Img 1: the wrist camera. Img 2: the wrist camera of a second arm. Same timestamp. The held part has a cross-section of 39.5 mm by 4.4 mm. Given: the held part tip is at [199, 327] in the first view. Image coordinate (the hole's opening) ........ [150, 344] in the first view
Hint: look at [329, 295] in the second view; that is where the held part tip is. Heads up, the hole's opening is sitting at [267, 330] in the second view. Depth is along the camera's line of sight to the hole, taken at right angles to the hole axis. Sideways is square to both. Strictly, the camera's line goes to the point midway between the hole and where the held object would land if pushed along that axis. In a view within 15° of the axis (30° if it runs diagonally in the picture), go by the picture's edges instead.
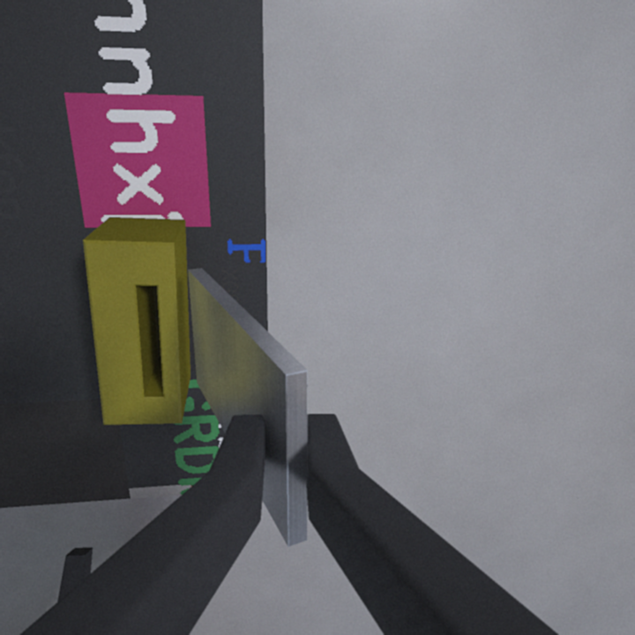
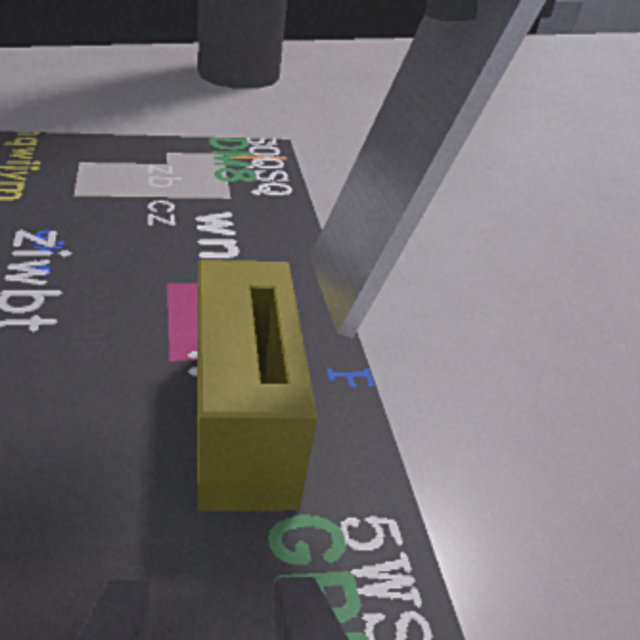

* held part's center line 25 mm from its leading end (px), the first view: [219, 356]
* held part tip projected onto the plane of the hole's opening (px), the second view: [326, 312]
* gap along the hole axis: 5.5 mm
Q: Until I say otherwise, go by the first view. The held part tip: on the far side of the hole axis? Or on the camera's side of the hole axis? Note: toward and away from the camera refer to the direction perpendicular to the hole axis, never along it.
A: camera's side
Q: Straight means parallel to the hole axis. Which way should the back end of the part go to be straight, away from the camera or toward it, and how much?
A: Away from the camera, 9 degrees.
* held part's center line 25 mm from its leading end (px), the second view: [373, 209]
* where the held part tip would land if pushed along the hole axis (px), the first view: [200, 320]
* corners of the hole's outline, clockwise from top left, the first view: [135, 286], [156, 286], [163, 397], [143, 397]
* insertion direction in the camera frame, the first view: [-0.13, -0.39, 0.91]
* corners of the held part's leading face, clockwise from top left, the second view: [309, 257], [322, 261], [352, 339], [337, 334]
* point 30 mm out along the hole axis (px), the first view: [132, 390]
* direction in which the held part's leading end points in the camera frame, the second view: [-0.37, 0.69, 0.62]
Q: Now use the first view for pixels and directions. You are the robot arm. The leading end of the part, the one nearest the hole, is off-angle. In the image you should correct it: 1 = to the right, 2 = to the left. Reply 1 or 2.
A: 1
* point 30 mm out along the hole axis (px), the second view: [278, 224]
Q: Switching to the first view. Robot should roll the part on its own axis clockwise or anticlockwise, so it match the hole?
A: clockwise
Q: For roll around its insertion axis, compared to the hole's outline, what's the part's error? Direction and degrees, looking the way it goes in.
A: Counterclockwise 2°
